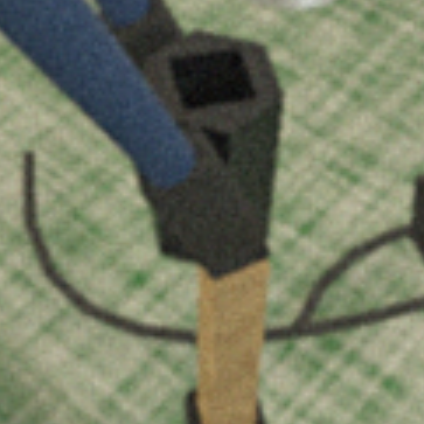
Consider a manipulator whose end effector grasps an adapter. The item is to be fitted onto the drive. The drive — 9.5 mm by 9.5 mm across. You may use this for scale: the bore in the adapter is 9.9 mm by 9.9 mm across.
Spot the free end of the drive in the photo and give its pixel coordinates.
(233, 252)

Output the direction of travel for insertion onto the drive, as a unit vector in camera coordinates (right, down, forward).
[0.00, 0.66, 0.75]

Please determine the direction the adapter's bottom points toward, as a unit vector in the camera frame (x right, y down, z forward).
[0.00, 0.65, 0.76]

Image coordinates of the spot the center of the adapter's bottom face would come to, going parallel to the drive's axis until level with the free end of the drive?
(206, 258)

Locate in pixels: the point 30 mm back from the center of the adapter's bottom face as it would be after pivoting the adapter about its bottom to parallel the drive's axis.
(209, 80)

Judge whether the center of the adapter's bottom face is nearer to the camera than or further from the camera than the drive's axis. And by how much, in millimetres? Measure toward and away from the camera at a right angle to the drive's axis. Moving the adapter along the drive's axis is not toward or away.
Nearer, 1.4 mm

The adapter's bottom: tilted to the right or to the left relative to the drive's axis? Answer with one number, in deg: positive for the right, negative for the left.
-1

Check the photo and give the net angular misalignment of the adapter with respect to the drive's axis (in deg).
1°
